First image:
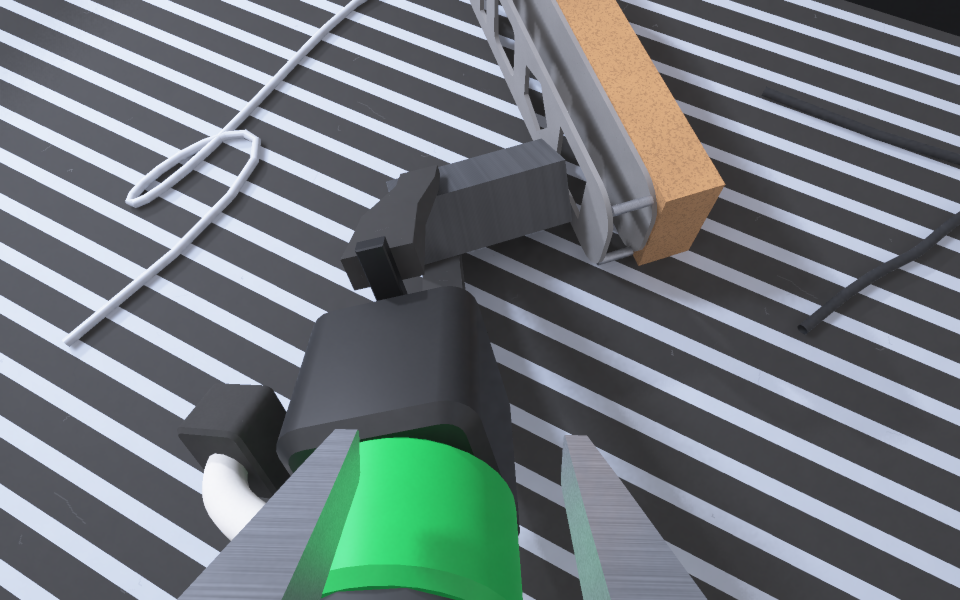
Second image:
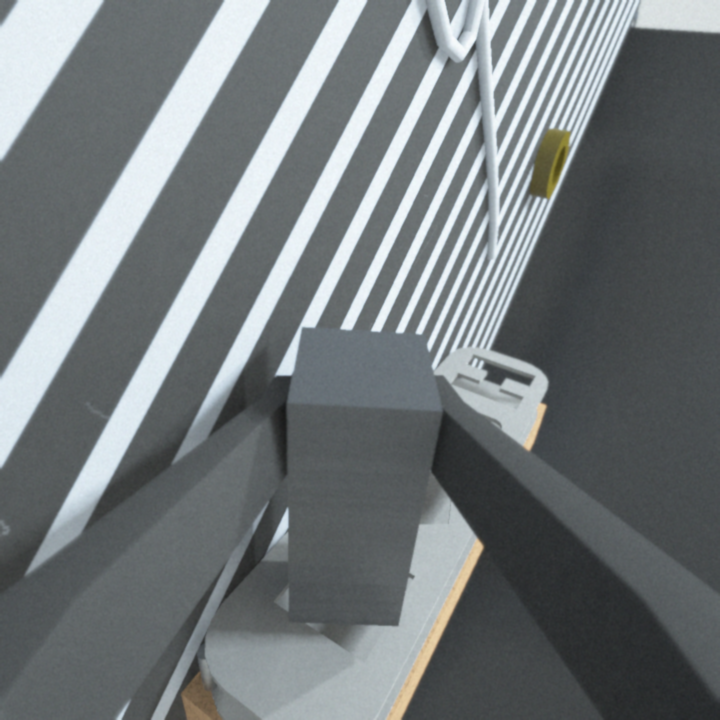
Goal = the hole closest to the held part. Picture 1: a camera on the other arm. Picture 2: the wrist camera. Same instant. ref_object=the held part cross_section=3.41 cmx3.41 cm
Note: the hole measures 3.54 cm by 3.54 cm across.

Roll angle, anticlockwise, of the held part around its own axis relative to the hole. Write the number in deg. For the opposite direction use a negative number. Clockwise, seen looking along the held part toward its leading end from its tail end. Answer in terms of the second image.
+31
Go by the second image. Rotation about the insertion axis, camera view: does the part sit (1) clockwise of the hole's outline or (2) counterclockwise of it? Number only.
2
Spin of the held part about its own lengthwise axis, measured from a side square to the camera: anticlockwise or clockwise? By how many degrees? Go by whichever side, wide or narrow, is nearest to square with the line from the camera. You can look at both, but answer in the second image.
4° anticlockwise
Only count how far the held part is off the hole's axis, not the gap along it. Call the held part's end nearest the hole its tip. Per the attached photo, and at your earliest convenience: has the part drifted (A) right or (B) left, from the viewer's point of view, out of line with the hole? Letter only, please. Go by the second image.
B
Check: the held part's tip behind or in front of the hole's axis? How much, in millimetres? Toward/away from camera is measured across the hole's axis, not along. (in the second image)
0 mm
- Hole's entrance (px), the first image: (569, 174)
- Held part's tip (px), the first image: (556, 179)
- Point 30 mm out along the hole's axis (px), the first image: (515, 189)
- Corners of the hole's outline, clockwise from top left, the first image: (560, 125), (586, 180), (578, 219), (554, 168)
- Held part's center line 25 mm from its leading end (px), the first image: (511, 192)
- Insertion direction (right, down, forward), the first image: [0.95, -0.29, 0.12]
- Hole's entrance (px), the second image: (346, 588)
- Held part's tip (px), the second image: (344, 575)
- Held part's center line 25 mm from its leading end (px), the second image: (349, 526)
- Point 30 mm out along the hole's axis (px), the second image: (352, 531)
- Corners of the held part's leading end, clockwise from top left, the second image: (299, 531), (392, 535), (398, 626), (288, 622)
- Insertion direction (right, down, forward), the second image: [-0.07, 0.84, 0.54]
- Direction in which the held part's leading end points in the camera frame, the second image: [-0.07, 0.84, 0.54]
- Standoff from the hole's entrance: 7 mm
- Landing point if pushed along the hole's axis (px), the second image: (343, 587)
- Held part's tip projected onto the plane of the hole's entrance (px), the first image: (569, 175)
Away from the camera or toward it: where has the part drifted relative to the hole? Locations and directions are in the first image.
Away from it
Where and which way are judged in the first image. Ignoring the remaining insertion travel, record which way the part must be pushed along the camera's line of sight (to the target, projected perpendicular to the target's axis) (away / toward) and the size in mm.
Toward, 1 mm
